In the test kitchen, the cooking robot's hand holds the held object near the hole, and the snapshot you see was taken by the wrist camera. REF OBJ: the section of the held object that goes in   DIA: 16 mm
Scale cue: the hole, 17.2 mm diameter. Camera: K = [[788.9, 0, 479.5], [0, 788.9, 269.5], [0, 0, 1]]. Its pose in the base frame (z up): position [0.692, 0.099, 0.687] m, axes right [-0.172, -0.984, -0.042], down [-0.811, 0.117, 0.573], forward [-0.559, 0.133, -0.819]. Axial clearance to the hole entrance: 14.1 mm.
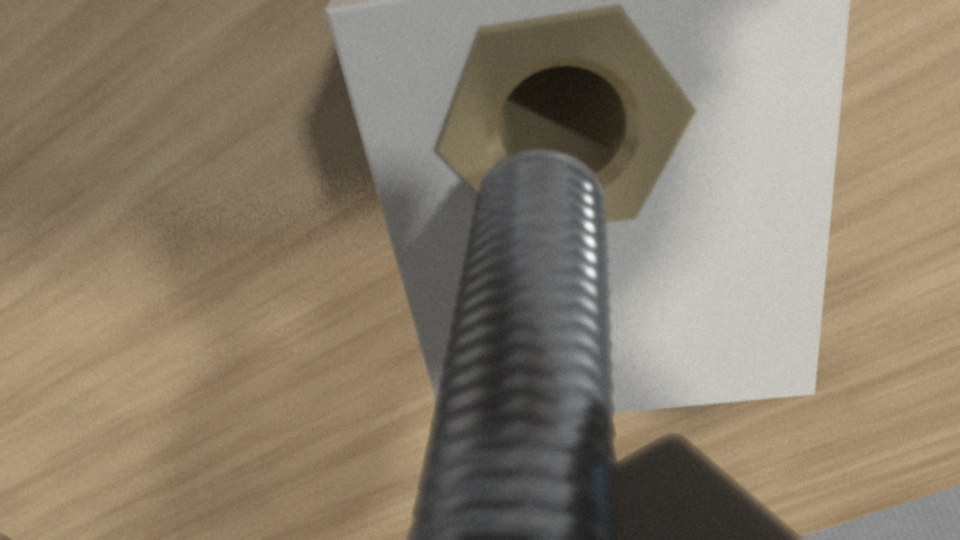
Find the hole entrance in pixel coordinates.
(563, 132)
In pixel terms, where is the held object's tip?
(541, 203)
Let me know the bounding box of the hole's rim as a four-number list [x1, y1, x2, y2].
[498, 70, 627, 189]
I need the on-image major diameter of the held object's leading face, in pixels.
119 px
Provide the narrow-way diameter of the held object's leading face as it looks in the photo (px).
100 px
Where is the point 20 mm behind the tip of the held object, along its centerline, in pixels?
(531, 311)
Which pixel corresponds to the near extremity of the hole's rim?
(559, 70)
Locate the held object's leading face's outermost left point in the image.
(482, 206)
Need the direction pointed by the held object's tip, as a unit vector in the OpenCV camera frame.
[0.11, -0.61, 0.78]
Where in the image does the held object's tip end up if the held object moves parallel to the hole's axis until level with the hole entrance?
(538, 151)
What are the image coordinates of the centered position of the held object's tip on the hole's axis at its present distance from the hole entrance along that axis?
(568, 183)
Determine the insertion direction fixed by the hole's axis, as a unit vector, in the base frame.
[0.00, 0.00, -1.00]
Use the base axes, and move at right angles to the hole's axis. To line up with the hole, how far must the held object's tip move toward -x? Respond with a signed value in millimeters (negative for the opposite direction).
-2.3
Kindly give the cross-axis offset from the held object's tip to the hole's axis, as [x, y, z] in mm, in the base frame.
[2.3, -3.6, 0.0]
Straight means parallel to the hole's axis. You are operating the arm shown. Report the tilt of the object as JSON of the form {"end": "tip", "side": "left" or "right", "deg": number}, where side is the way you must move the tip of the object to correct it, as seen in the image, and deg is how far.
{"end": "tip", "side": "left", "deg": 4}
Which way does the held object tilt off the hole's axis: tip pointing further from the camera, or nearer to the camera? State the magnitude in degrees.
Nearer, 3 degrees
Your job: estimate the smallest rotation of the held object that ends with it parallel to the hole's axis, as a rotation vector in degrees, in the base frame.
[4, 2, 0]
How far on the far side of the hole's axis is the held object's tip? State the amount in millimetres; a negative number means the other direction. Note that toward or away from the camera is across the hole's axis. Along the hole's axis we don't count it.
2.5
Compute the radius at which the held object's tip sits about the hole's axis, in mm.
4.2 mm
